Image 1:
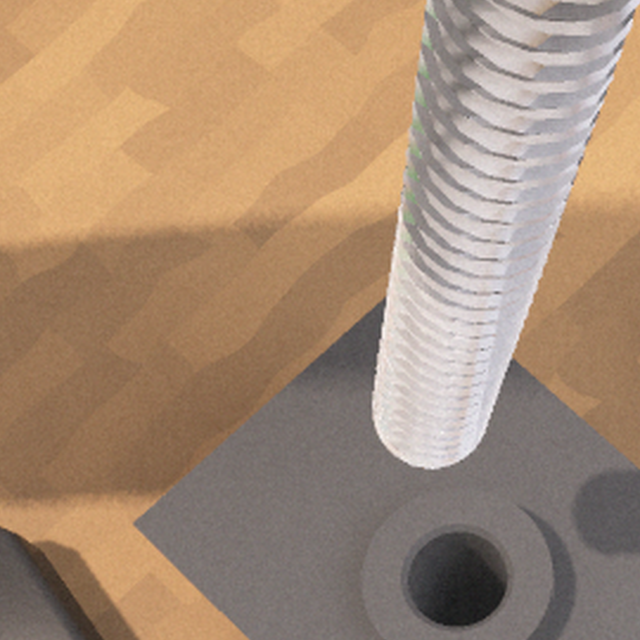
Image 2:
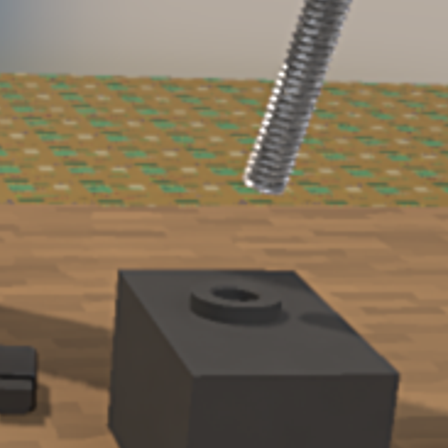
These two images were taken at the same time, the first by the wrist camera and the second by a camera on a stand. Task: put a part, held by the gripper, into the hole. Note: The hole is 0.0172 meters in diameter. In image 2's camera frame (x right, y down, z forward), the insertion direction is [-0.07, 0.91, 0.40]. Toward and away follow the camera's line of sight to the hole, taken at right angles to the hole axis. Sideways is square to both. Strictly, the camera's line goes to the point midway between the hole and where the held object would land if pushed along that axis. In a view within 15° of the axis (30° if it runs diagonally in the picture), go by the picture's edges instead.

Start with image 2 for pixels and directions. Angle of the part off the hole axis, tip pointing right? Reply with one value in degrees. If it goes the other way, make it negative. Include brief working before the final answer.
Tip at (263, 185)
50 mm back along its center line: (309, 52)
If it were straight, that would be at (278, 42)
The difference has a component of 32.1 px right
At about 2.95 px/mm, that's 32.1 / 2.95 = 10.9 mm
Its back end leans asin(10.9 / 50) = 13° that way, so its tip points left
Answer: -13
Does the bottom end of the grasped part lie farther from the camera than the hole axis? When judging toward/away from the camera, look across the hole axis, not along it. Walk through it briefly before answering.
Image 2: tip at (263, 185), hole at (236, 293)
Image 1: tip at (428, 418), hole at (457, 576)
Let g be the gap along the axis, d the offset away from image 2's camera, and s the offset to the right in image 2
s ≈ 5.6 mm
In image 2 it looks 38.5 mm out along the axis: 0.96 g + 0.29 d = 38.5
In image 1 it looks 22.1 mm out along the axis: 0.34 g + 0.94 d + 0.1 s = 22.1
Solving: g = 37.3 mm, d = 9.4 mm
Answer: Yes
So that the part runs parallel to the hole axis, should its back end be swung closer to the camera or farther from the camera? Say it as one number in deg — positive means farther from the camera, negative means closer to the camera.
8
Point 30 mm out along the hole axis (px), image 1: (430, 511)
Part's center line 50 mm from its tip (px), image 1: (482, 199)
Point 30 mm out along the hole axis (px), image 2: (244, 211)
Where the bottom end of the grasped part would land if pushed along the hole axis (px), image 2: (252, 287)
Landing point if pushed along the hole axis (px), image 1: (461, 516)
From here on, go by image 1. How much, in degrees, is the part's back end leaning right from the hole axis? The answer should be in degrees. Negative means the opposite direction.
14
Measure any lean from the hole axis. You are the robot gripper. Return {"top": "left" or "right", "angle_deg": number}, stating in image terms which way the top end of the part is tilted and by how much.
{"top": "right", "angle_deg": 14}
